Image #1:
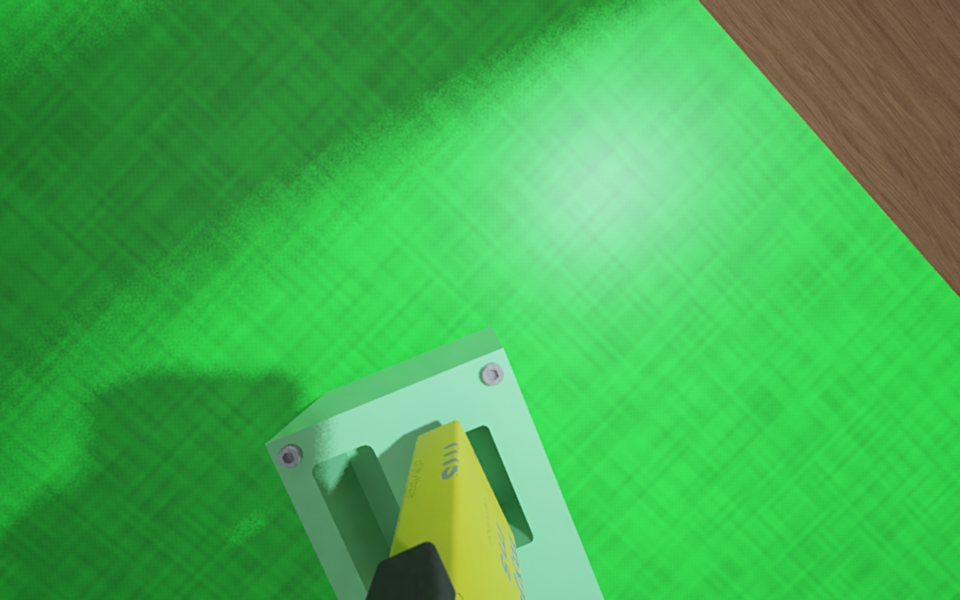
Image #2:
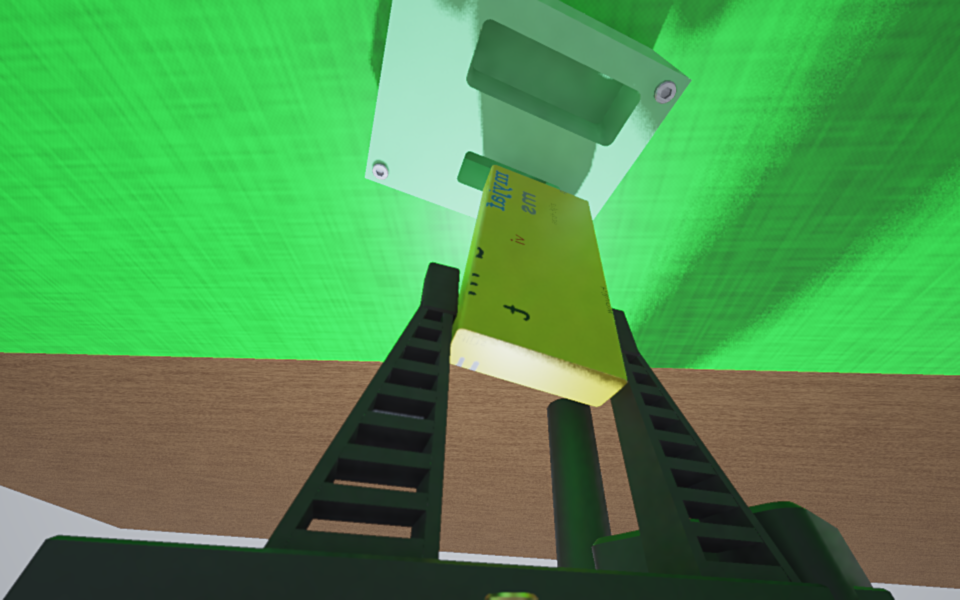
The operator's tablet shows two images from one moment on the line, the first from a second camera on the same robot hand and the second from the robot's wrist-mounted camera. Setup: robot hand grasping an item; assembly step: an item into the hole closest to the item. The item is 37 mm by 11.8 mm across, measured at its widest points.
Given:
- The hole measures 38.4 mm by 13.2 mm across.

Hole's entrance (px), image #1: (490,491)
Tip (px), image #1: (466,489)
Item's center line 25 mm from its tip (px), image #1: (469,573)
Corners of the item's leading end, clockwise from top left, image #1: (415,437), (458,418), (515,539), (474,557)
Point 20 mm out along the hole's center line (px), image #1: (496,543)
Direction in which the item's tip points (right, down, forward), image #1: [-0.06, -0.12, 0.99]
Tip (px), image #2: (535,197)
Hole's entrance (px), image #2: (508,184)
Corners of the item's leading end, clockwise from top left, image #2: (492,163), (590,201), (573,227), (481,193)
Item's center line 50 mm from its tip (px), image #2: (535,290)
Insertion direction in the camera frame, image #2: [0.07, -0.70, 0.71]
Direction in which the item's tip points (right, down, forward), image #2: [0.11, -0.68, 0.72]
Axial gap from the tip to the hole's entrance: 0.0099 m
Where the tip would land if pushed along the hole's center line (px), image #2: (534,184)
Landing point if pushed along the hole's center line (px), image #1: (466,468)

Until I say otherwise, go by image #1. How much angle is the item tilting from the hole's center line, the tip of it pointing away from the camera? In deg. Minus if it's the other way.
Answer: -3

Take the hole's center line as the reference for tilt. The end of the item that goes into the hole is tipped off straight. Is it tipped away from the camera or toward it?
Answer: toward

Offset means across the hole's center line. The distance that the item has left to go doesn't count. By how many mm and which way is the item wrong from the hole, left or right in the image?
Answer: 6.5 mm left

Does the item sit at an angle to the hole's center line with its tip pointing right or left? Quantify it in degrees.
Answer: Left, 1 degree

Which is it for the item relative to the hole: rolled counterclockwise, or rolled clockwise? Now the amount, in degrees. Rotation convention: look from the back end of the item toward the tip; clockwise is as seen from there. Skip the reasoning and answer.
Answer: Counterclockwise, 2 degrees

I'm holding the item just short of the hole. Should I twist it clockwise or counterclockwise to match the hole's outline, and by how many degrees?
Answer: Clockwise, 2 degrees.

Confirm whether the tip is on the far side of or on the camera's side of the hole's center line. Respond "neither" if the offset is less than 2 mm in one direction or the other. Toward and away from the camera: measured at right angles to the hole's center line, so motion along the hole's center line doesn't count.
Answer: Camera's side

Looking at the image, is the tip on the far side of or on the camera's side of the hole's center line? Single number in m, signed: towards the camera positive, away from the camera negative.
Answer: +0.0074
